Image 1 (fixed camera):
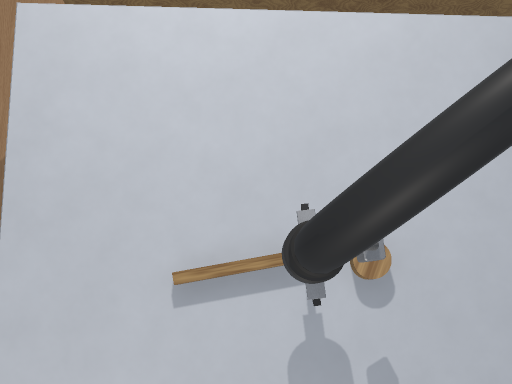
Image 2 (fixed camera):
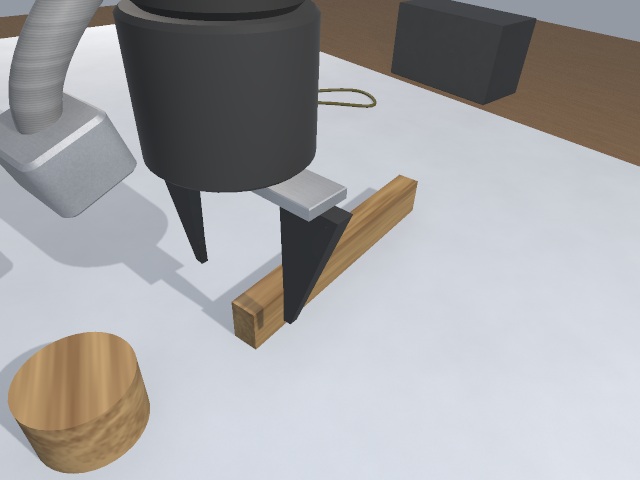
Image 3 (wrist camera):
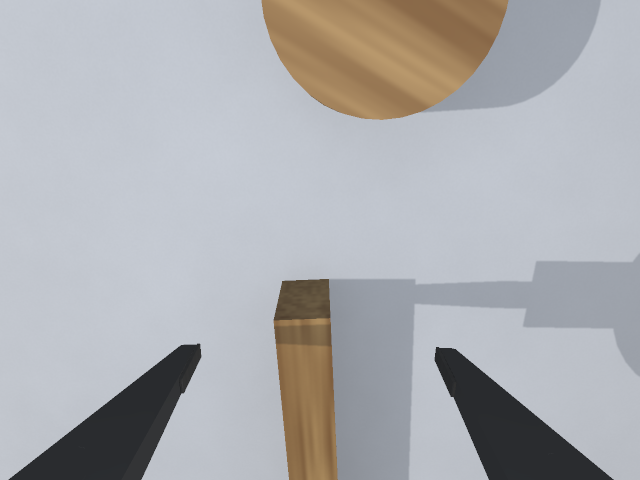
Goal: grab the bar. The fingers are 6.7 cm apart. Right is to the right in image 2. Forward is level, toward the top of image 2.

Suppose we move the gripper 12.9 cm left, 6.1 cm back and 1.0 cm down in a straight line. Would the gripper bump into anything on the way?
Yes.
